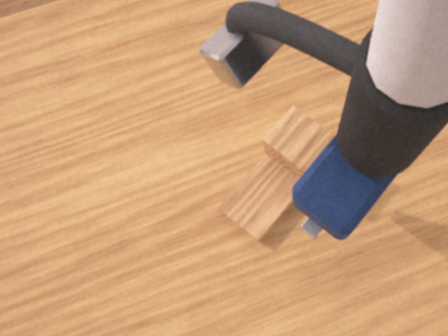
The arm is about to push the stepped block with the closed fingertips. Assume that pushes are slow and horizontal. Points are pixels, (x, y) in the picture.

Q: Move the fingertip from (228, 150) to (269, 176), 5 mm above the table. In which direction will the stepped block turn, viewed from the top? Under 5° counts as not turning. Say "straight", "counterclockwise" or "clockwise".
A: counterclockwise

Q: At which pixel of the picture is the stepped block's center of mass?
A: (288, 162)

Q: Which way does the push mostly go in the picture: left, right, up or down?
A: right
